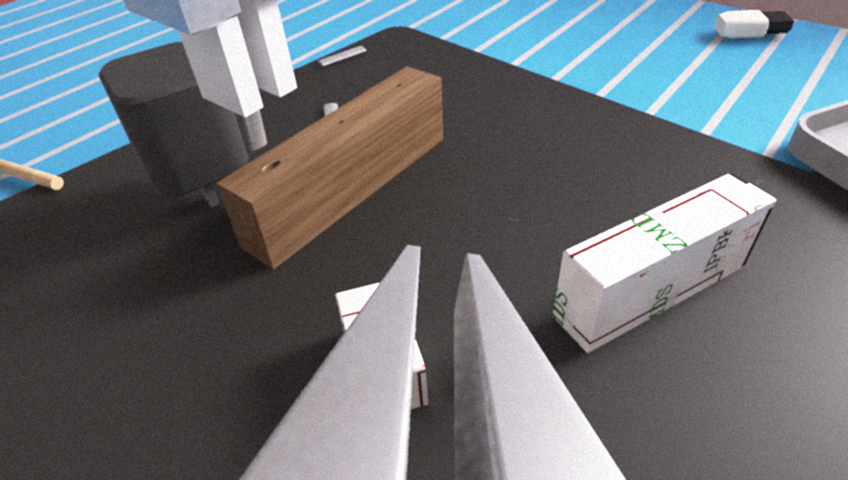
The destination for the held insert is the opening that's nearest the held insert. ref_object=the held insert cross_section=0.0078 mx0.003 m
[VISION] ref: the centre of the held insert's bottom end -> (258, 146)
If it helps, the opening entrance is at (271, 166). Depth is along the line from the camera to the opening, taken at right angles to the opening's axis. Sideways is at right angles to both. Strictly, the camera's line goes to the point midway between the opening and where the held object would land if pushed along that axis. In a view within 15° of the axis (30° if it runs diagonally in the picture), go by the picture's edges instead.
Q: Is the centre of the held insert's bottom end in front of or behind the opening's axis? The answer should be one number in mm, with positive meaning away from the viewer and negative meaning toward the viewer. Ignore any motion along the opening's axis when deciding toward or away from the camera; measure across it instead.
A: 2.4
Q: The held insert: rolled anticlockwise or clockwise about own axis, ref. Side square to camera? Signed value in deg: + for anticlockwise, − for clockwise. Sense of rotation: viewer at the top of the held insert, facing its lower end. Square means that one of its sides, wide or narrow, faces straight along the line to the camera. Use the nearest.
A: 32
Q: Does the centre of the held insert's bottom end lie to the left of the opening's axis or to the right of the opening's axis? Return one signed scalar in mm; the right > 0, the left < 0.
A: -2.6
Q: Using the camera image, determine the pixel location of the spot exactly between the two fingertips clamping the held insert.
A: (250, 93)
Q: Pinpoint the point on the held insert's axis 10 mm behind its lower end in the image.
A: (252, 122)
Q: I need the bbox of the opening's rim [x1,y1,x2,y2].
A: [263, 160, 279, 171]
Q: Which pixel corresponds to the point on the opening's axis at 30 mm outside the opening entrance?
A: (251, 96)
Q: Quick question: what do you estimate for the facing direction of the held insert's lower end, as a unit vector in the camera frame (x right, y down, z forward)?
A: [0.02, 0.76, 0.65]
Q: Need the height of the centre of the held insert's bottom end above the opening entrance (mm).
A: 8.4
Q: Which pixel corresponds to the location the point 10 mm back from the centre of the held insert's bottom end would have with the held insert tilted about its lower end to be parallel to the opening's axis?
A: (251, 123)
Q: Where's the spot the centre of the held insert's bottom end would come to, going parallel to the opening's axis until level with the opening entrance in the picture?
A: (263, 164)
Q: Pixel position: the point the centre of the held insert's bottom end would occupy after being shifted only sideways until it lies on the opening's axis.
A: (266, 147)
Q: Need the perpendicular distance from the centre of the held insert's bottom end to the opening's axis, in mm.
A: 3.5
